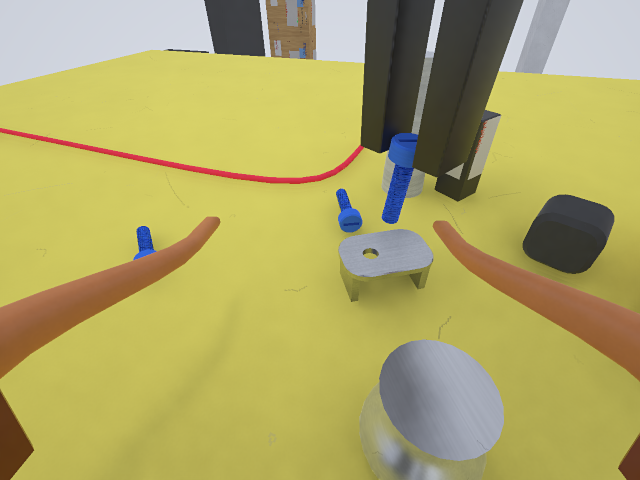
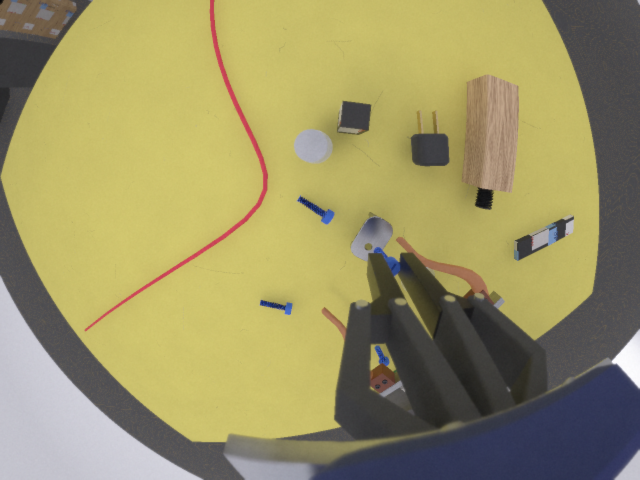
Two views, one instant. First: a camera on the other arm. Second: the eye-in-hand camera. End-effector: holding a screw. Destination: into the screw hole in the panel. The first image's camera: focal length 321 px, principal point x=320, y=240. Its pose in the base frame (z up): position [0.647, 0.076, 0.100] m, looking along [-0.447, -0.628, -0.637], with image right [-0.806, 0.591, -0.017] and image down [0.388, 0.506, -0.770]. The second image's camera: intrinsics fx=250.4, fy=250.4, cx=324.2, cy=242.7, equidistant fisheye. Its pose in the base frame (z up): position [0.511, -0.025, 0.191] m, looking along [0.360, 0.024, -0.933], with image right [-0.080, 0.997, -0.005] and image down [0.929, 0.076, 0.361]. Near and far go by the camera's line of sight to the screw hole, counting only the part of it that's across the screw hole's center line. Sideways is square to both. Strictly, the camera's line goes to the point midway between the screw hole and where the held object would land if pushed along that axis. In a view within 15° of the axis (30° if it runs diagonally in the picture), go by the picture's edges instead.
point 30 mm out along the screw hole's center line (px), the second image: x=375, y=264
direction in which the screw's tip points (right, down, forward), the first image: [-0.07, 0.72, 0.69]
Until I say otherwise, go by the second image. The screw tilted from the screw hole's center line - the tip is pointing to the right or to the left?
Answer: left
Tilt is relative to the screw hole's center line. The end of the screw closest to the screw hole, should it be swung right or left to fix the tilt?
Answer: It should be swung right.
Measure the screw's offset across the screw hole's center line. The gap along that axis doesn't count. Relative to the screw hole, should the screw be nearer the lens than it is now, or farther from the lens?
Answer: Farther
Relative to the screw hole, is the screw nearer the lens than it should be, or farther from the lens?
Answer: Nearer
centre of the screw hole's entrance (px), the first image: x=370, y=253
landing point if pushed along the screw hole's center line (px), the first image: x=384, y=253
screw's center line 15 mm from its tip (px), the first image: x=399, y=182
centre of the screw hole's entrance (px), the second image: x=368, y=246
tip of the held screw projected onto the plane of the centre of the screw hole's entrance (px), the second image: x=373, y=242
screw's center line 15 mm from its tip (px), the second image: x=384, y=259
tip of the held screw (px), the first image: x=389, y=218
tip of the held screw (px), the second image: x=377, y=250
